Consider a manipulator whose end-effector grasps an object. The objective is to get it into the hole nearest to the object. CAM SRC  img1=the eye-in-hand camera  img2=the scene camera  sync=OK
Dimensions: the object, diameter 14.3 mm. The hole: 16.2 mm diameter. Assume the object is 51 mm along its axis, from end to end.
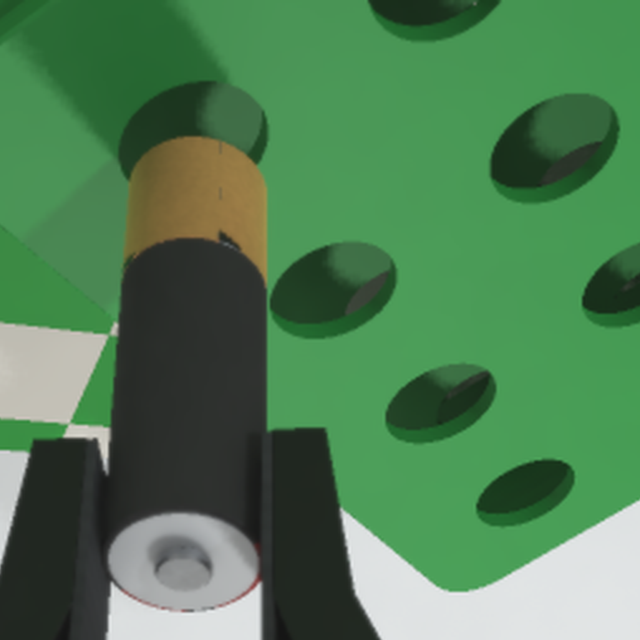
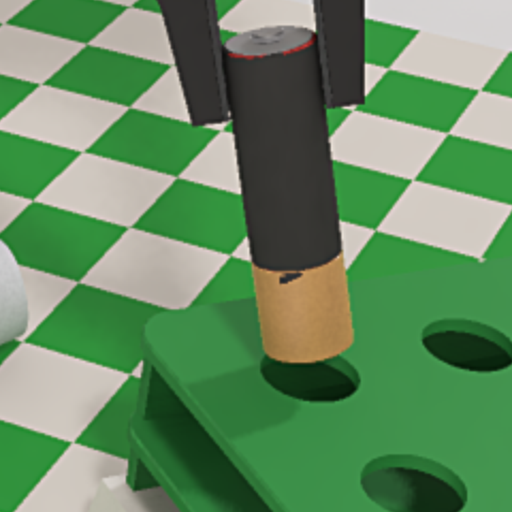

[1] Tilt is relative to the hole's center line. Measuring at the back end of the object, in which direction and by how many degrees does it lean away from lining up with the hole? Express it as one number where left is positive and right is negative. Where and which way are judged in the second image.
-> +17°
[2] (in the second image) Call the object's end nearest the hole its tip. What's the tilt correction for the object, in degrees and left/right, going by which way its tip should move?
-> 17° left
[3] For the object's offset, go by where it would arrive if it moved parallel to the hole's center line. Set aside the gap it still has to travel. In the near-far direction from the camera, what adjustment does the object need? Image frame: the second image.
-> Move it farther from the camera.
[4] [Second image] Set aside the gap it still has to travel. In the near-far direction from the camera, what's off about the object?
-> It's too near the camera.
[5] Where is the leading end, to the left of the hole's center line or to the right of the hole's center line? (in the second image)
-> Left
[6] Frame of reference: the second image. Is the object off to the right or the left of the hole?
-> It's off to the left.
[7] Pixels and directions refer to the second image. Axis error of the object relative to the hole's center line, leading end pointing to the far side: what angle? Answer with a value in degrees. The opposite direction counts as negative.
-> -5
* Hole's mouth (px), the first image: (194, 144)
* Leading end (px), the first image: (198, 192)
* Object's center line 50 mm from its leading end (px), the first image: (184, 563)
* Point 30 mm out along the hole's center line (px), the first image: (275, 357)
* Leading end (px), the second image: (308, 344)
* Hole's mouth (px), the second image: (310, 373)
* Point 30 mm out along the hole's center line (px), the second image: (342, 209)
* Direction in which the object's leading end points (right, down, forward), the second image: [0.14, 0.89, 0.43]
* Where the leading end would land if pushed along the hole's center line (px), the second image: (302, 375)
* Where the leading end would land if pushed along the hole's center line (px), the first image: (183, 153)
